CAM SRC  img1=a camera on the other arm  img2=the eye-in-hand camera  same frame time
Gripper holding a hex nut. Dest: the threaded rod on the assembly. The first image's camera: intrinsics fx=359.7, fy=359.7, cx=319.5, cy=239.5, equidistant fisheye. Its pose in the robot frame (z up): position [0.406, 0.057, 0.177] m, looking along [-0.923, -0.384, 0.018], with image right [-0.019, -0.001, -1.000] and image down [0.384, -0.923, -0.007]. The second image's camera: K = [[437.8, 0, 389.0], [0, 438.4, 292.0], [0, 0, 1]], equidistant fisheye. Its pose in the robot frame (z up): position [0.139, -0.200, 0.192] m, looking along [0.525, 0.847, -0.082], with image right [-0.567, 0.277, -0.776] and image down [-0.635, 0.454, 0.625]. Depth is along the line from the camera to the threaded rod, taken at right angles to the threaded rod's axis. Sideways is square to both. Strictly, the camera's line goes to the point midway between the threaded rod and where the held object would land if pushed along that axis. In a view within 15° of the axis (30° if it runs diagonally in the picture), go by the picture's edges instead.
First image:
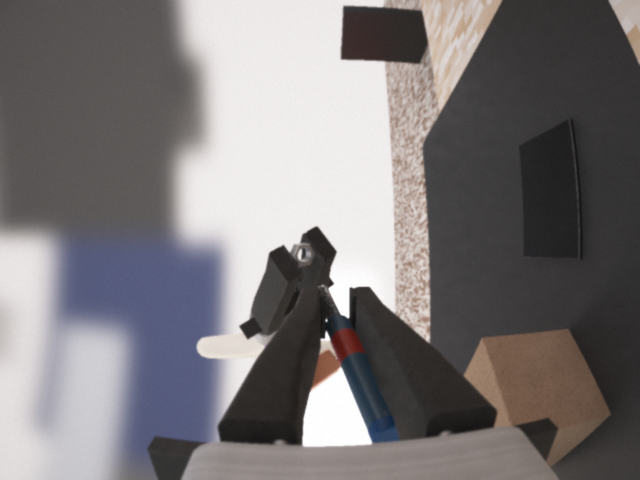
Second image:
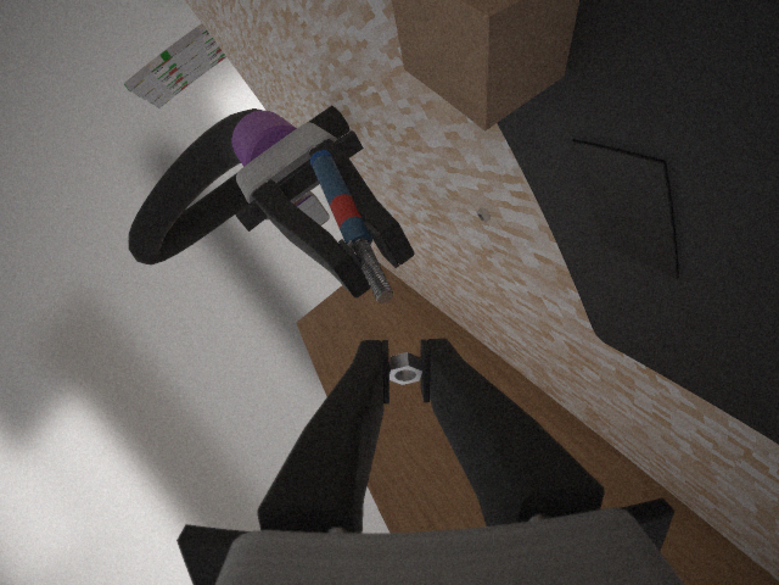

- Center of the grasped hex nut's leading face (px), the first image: [304, 255]
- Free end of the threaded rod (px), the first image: [322, 290]
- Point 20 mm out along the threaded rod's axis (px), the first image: [314, 274]
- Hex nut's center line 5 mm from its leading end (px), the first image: [301, 253]
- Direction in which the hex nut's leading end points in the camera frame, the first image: [0.48, 0.11, -0.87]
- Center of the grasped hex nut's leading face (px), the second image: [404, 361]
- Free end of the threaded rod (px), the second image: [385, 297]
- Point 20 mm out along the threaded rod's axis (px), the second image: [403, 336]
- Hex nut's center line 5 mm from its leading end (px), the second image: [405, 371]
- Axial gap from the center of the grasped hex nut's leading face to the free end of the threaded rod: 25.0 mm
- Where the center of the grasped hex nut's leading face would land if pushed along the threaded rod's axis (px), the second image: [382, 313]
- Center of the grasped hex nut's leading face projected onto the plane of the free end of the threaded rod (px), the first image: [313, 274]
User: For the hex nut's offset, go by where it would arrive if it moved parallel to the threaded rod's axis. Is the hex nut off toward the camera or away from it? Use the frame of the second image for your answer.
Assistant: away
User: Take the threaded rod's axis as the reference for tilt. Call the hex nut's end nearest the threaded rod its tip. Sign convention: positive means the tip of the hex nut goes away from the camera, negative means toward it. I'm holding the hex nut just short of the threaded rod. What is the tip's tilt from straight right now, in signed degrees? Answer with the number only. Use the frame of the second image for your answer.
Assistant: 13
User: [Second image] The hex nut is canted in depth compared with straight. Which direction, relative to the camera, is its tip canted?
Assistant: Away from the camera
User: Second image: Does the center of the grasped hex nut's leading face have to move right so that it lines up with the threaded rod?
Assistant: Yes
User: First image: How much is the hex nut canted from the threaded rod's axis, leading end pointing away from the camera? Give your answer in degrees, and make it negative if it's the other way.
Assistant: -7
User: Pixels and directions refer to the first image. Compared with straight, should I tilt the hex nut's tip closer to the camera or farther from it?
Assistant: Farther from the camera.
